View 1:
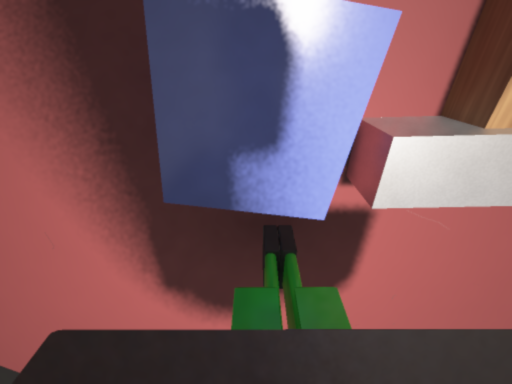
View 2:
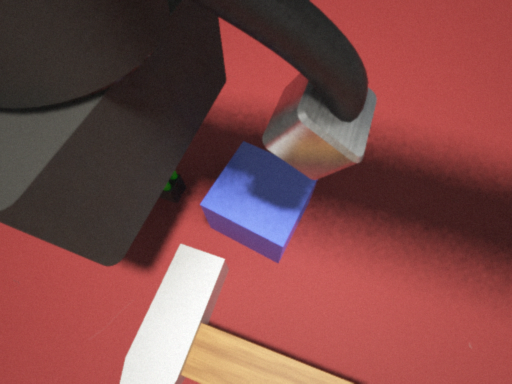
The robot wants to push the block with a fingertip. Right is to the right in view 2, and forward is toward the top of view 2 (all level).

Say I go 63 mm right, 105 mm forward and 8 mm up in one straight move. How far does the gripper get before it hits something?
All the way
